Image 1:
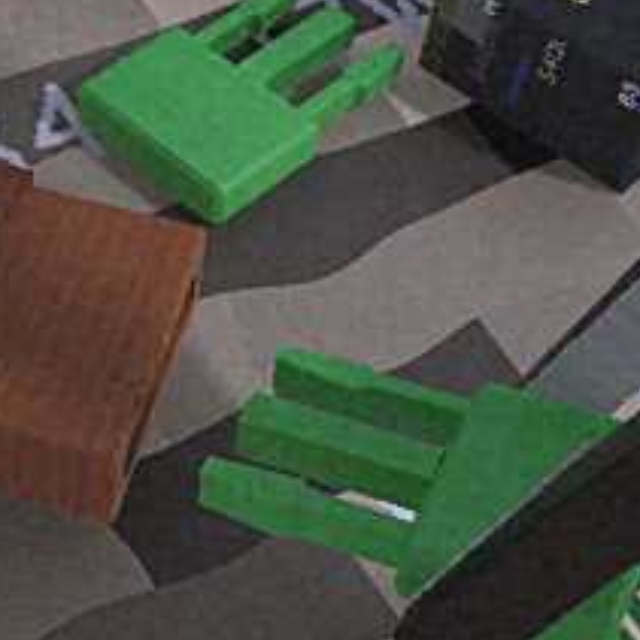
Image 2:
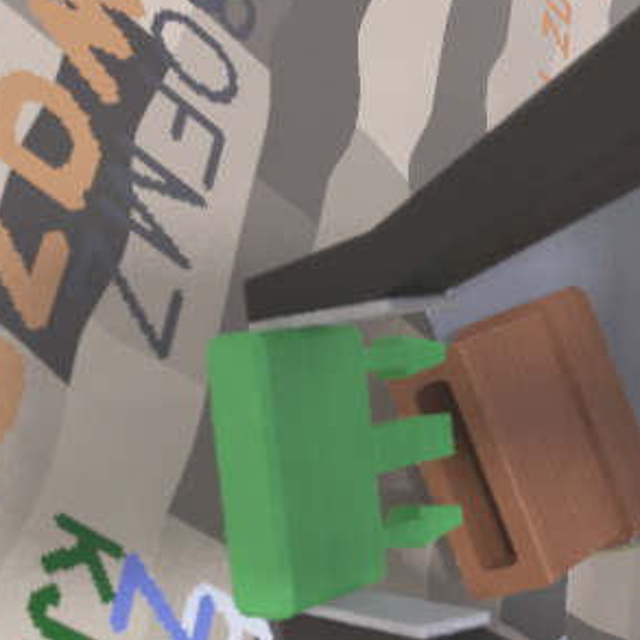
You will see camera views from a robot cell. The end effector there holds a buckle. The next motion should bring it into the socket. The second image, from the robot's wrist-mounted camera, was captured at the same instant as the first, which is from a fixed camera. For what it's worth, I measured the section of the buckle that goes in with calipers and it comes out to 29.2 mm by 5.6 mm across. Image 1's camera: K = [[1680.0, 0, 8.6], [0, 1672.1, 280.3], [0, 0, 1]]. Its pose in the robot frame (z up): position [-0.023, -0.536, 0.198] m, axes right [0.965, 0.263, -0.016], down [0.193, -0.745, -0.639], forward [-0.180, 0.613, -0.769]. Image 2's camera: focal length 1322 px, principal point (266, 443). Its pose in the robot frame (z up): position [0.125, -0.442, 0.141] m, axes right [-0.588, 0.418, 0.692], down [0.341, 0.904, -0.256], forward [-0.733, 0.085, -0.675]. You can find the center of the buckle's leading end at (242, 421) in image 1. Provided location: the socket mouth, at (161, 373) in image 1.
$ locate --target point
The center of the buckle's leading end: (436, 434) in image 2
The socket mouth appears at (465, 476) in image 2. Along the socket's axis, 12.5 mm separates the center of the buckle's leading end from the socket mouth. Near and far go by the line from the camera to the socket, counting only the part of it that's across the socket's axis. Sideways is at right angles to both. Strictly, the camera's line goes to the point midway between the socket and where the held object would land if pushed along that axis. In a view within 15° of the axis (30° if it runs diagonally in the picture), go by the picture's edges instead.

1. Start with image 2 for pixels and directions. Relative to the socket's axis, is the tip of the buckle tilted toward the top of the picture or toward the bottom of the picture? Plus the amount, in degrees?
Down, 6°
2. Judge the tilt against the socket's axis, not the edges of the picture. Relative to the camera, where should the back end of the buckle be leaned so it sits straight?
Away from the camera
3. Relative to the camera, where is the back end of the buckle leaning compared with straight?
Toward the camera
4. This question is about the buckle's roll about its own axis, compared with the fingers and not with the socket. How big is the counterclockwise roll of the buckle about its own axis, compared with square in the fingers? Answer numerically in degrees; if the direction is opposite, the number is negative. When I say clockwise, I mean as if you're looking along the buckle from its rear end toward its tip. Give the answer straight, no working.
0
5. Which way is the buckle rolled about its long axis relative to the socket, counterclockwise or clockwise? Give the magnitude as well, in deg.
Clockwise, 13°
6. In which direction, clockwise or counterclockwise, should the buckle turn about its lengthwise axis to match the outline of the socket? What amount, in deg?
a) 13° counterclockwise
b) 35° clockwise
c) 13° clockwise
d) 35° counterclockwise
a
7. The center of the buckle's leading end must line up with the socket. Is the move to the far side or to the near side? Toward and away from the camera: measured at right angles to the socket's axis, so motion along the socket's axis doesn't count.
Far side
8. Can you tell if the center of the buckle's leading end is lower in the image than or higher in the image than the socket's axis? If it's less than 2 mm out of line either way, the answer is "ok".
Higher
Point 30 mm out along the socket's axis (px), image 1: (392, 437)
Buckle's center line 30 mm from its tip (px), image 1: (490, 498)
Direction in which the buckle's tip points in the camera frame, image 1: [-0.88, -0.26, 0.40]
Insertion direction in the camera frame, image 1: [-0.94, -0.26, 0.23]
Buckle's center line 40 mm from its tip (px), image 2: (279, 469)
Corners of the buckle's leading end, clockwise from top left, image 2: (409, 345), (444, 341), (462, 524), (428, 525)
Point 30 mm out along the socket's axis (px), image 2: (353, 537)
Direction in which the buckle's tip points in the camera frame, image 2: [0.57, -0.11, 0.82]
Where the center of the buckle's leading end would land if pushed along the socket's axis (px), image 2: (479, 413)
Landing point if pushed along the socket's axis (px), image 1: (143, 393)
